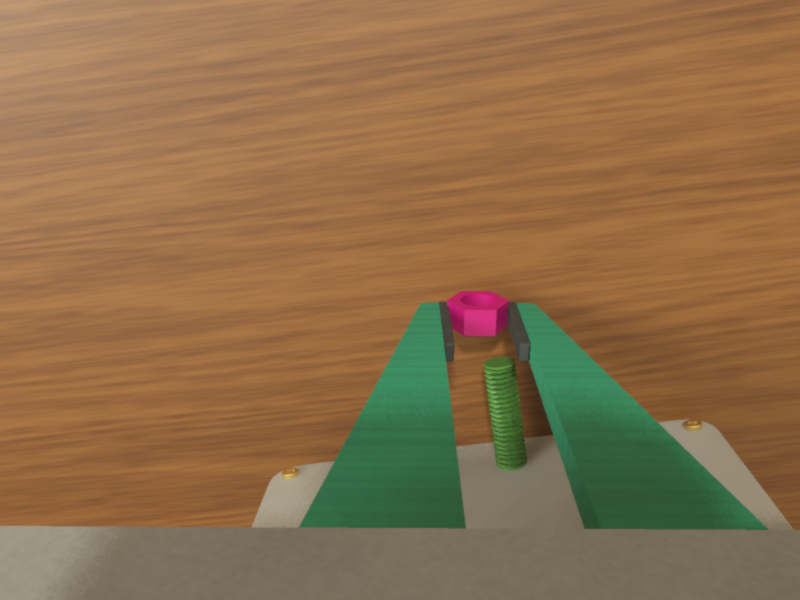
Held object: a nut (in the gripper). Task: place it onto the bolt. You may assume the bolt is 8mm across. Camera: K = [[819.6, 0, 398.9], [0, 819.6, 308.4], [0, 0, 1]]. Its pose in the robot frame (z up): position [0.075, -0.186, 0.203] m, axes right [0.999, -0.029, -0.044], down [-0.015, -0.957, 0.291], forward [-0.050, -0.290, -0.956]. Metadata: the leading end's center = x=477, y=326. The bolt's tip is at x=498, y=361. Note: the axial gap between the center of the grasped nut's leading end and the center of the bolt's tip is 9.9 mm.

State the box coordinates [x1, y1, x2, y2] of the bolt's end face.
[483, 356, 514, 367]

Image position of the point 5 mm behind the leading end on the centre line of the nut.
x=478, y=307

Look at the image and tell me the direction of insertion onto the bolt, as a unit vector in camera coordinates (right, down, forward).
[0.15, 0.95, 0.28]

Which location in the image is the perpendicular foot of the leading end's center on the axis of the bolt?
x=494, y=323

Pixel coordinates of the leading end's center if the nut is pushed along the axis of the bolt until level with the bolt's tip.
x=482, y=364

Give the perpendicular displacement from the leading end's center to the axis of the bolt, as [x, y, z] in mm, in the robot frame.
[4.1, 0.5, -0.3]

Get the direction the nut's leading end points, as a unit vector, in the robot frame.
[-0.04, -1.00, -0.07]

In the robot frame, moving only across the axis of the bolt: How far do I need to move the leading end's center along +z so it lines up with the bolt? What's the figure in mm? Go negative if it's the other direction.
-0.3

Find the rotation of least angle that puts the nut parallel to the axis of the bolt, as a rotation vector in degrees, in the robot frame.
[-4, -1, 9]

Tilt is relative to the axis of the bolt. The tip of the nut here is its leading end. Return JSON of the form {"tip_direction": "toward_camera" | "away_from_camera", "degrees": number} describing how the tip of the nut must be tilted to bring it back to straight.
{"tip_direction": "toward_camera", "degrees": 4}

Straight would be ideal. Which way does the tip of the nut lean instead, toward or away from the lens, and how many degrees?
Away from the lens, 4°

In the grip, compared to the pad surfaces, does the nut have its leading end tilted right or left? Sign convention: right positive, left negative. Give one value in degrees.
0

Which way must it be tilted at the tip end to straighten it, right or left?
right

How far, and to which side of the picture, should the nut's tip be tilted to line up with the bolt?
9° to the right
